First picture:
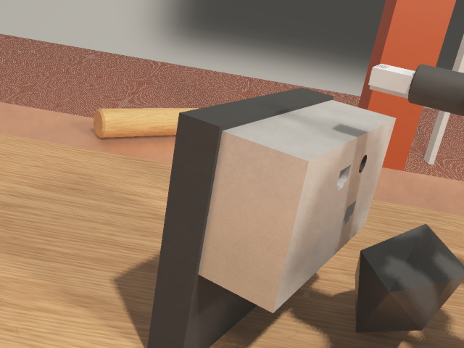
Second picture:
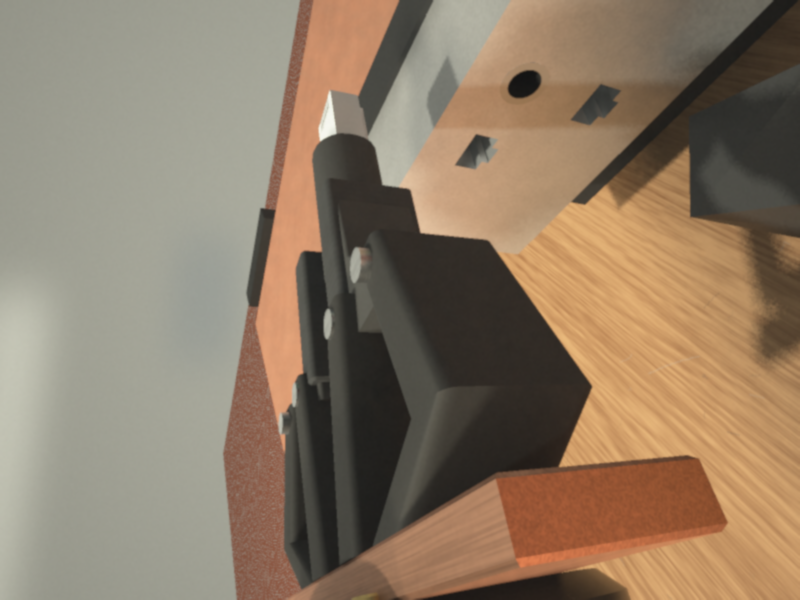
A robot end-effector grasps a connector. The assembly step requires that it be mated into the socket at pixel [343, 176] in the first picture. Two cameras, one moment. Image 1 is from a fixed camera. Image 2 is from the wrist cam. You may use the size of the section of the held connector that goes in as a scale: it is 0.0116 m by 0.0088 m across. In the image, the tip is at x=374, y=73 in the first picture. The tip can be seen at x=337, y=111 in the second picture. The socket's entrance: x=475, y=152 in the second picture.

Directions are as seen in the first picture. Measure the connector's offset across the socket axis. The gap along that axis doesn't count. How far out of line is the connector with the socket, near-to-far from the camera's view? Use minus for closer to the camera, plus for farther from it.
-6 mm
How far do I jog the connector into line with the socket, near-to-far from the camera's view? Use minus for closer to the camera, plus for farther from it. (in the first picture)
+6 mm
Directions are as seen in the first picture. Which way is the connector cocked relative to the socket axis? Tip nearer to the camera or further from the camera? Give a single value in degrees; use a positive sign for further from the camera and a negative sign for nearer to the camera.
-2.0
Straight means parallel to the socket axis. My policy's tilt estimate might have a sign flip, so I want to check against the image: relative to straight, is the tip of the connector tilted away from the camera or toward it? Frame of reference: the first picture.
The tip is tilted toward the camera.
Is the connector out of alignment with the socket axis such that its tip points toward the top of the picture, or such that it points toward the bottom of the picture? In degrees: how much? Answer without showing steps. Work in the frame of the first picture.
Down, 1.0 deg
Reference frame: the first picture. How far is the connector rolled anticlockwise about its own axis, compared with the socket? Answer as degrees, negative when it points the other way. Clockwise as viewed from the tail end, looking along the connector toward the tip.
3.2
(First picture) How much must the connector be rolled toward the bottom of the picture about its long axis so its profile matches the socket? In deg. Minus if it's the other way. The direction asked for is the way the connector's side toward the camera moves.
-3.2
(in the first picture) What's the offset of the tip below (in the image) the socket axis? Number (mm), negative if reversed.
-41
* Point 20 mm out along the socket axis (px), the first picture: x=392, y=193
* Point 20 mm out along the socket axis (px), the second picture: x=493, y=208
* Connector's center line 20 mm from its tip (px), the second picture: x=346, y=171
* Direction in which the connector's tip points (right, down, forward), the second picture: [-0.17, -0.84, 0.52]
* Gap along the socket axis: 0 mm
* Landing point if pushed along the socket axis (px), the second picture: x=337, y=110
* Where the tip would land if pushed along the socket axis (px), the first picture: x=373, y=73
